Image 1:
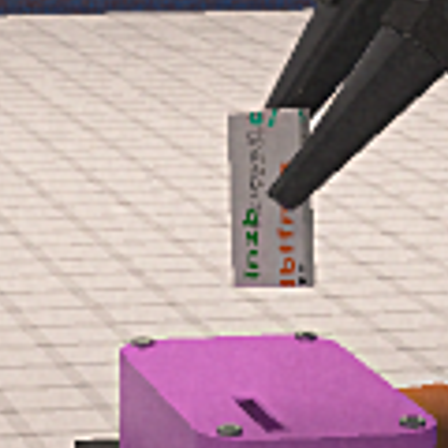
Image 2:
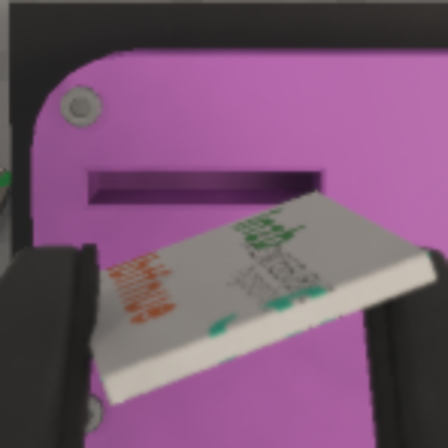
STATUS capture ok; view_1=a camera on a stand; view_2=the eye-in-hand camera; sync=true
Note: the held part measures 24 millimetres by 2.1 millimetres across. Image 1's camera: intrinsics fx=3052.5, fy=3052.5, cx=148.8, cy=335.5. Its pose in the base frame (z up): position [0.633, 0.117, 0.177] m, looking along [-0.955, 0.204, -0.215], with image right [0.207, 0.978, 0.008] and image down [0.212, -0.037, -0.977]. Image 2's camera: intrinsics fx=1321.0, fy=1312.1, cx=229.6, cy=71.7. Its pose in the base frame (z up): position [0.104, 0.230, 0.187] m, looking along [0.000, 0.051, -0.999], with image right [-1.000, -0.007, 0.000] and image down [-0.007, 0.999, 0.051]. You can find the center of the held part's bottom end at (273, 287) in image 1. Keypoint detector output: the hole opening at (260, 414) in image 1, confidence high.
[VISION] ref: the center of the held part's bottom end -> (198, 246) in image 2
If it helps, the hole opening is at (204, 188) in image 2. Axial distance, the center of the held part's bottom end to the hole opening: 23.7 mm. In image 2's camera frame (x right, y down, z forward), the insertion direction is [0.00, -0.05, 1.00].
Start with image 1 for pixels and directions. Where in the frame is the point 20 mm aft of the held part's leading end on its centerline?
(269, 176)
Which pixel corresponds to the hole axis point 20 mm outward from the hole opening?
(262, 307)
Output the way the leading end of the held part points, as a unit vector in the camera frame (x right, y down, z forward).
[0.04, 1.00, 0.04]
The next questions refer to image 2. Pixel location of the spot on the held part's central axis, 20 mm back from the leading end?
(239, 291)
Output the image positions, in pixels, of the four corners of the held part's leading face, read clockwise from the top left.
(70, 281), (315, 190), (322, 211), (78, 303)
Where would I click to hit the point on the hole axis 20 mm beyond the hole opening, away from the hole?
(199, 217)
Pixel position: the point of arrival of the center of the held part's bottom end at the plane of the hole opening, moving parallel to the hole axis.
(203, 206)
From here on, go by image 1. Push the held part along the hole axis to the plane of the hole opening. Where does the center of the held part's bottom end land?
(271, 413)
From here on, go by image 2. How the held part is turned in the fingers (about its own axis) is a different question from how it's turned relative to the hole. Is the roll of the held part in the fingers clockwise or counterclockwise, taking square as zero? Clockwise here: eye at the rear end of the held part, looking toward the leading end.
counterclockwise
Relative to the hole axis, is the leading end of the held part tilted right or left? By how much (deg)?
left, 10°
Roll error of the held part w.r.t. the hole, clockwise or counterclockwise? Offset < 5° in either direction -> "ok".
counterclockwise
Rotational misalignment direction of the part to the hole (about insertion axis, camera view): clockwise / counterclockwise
counterclockwise
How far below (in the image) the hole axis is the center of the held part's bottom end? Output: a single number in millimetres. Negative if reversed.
2.0
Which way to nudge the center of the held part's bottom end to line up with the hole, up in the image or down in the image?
up
